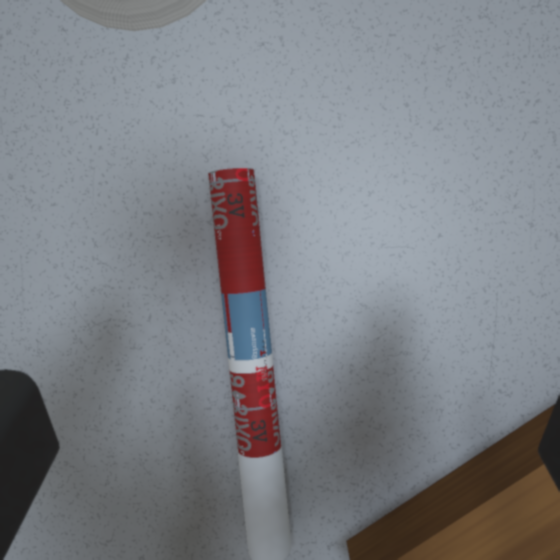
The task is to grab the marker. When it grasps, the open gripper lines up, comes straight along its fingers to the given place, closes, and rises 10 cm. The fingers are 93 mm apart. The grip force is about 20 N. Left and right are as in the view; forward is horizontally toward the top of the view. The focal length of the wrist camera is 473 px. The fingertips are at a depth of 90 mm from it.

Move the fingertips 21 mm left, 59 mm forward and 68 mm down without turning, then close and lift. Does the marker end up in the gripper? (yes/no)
no

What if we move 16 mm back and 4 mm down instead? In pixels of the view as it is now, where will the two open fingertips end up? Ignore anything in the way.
(67, 479) and (528, 483)

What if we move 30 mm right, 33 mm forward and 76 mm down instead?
(245, 233) and (520, 232)

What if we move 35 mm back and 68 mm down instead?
(157, 434) and (430, 436)

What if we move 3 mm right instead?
(67, 410) and (559, 412)

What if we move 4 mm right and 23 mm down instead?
(116, 374) and (508, 375)

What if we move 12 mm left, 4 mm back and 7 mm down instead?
(15, 414) and (465, 416)

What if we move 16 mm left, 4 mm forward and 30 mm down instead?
(50, 348) and (416, 349)
